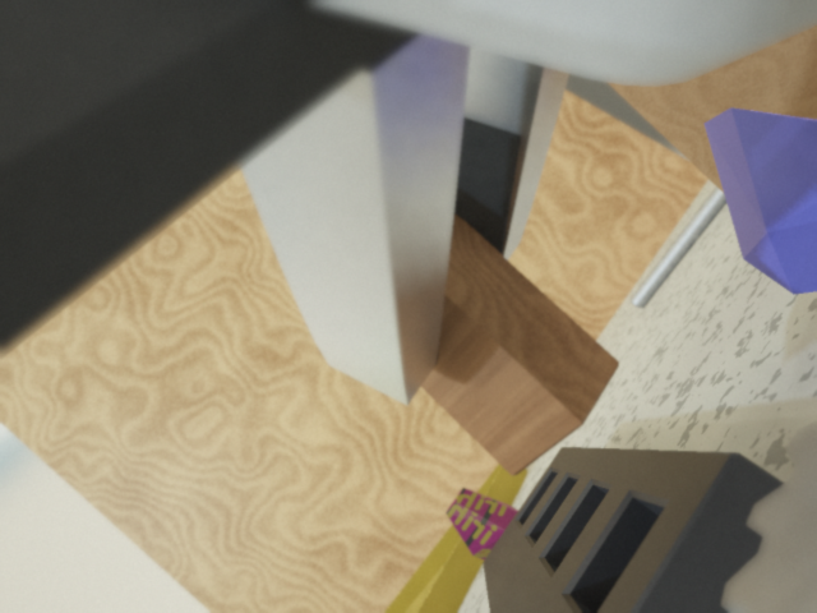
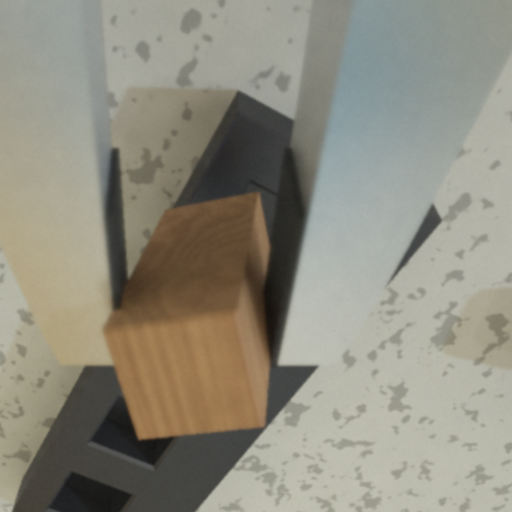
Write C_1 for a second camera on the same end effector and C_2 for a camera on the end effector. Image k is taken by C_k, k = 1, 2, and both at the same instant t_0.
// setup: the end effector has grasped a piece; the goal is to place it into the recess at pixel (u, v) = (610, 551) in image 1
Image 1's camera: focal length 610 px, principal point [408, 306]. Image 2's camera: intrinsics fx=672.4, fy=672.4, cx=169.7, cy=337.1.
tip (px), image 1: [568, 420]
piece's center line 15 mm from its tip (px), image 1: [482, 339]
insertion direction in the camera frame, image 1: [0.80, 0.56, -0.20]
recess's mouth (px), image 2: [267, 242]
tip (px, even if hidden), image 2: [221, 244]
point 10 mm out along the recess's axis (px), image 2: [269, 272]
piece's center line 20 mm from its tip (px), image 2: [205, 303]
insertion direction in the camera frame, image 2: [0.07, -0.60, 0.80]
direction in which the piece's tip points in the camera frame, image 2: [0.17, -0.49, 0.85]
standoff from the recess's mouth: 13.2 mm
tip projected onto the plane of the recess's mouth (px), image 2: [222, 205]
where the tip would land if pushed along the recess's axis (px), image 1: [659, 485]
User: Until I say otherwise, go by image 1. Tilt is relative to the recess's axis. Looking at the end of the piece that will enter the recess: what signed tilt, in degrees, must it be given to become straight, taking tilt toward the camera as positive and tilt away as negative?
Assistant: 3°
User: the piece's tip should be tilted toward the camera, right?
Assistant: yes
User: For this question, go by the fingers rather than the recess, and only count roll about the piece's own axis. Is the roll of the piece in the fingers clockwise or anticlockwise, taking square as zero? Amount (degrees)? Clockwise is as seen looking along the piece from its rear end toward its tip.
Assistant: 14 deg anticlockwise
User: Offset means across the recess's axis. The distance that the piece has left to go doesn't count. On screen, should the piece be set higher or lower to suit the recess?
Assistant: lower
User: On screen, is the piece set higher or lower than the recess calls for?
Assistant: higher
